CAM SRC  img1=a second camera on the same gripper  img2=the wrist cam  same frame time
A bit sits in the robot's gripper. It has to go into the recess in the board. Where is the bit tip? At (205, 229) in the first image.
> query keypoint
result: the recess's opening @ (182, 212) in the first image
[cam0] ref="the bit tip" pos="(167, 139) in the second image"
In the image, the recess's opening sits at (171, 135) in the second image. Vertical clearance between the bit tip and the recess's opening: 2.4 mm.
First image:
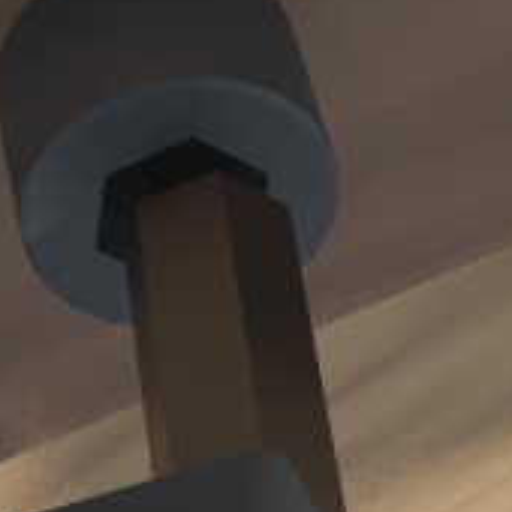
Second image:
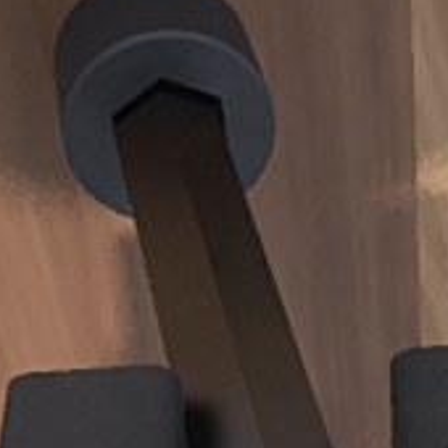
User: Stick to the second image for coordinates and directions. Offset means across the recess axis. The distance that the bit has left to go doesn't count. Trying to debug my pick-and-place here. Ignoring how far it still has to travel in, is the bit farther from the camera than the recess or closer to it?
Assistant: Closer
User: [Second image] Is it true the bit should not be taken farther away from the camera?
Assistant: No
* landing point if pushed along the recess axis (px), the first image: (197, 198)
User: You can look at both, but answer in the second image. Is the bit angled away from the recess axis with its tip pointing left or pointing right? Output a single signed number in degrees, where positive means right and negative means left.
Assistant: -1.3
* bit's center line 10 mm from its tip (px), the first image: (228, 373)
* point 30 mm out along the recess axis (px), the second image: (234, 382)
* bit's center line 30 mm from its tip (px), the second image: (250, 425)
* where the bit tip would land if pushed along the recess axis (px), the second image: (164, 123)
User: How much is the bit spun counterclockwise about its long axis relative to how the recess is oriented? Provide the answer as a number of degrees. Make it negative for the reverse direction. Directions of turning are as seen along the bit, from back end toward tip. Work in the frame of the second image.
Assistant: 0.4
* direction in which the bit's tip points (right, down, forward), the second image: [-0.27, -0.71, 0.65]
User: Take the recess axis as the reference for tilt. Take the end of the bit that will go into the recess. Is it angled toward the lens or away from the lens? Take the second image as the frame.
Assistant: Toward the lens
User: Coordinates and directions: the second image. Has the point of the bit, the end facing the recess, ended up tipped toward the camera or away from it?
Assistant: Toward the camera
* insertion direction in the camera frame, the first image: [-0.17, -0.66, 0.73]
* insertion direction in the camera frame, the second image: [-0.24, -0.65, 0.72]
